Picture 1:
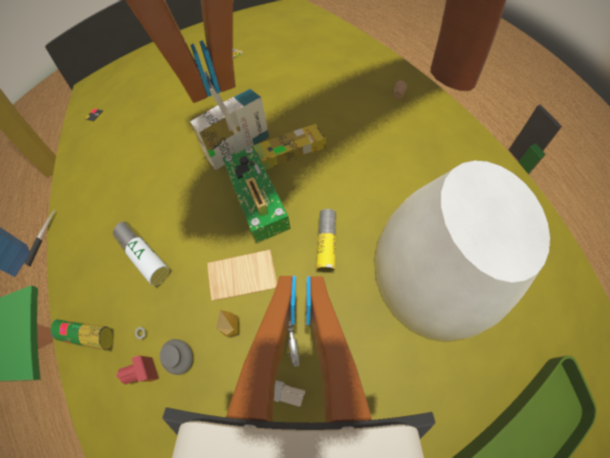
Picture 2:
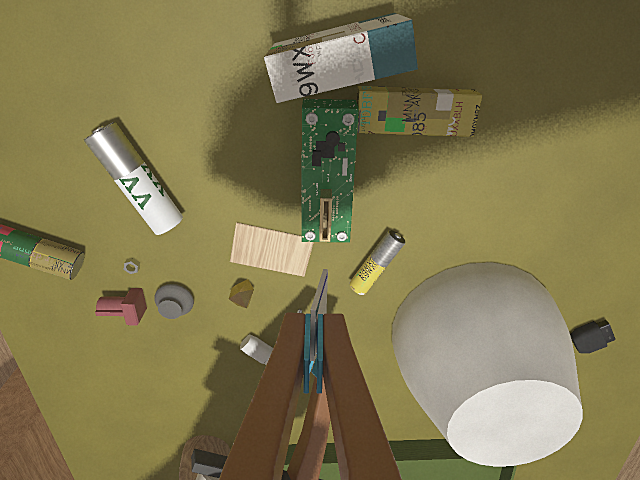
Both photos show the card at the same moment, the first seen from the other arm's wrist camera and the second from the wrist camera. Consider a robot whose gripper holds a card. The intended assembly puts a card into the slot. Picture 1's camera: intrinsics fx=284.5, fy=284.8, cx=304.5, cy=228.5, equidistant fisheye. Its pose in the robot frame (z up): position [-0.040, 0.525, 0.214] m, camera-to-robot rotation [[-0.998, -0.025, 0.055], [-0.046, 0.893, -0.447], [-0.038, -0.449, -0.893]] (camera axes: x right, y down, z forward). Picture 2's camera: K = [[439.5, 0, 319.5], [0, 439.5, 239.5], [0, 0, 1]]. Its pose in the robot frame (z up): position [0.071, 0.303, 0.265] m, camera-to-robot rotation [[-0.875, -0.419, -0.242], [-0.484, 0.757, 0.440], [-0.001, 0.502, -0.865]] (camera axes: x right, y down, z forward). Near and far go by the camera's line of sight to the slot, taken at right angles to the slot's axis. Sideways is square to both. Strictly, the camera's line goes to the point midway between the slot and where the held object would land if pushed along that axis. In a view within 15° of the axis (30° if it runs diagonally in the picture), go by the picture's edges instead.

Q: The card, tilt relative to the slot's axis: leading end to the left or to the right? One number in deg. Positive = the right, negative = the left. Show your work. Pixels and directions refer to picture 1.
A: Leading end at x=231, y=123
30 mm back along its center line: x=209, y=82
If it were straight, that would be at x=218, y=80
The difference has a component of 9.8 px to the left
At about 1.98 px/mm, that's 9.8 / 1.98 = 4.9 mm
Its tail end leans asin(4.9 / 30) = 9° that way, so its leading end points to the right
Final answer: 9
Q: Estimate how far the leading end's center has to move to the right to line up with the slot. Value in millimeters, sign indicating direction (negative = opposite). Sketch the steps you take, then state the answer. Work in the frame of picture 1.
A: Leading end at x=231, y=123, slot at x=255, y=191
Gap along the axis ≈ 70.7 mm
Pushed straight in, it lands at x=253, y=191
Its miss has a component of 1.5 px to the left
Scale that way ≈ 1.3 px/mm
Offset = 1.5 / 1.3 = 1.2 mm
Final answer: 1.2
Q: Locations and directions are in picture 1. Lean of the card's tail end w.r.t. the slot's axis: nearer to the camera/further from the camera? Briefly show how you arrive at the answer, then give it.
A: If it were straight, the card would be seen about 51° from end-on
It's seen about 56° from end-on
Its tail end leans 56 - 51 = 5° further from the camera, so its leading end points nearer to the camera
Final answer: further
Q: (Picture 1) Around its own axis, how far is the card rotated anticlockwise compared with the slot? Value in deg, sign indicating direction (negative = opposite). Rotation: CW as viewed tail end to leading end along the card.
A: 0
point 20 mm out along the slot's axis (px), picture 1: x=250, y=176
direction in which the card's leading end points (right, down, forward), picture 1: [0.22, 0.45, 0.87]
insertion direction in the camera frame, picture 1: [0.04, 0.45, 0.89]
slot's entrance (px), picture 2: x=325, y=220
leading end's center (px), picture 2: x=324, y=292
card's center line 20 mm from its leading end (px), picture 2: x=317, y=318
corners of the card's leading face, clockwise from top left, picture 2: x=323, y=268, x=328, y=269, x=326, y=315, x=321, y=314
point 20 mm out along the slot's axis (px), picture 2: x=326, y=237
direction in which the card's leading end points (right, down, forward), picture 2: [0.16, -0.42, 0.90]
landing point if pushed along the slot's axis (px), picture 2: x=323, y=219
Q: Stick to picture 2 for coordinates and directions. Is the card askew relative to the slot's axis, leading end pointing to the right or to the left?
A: right
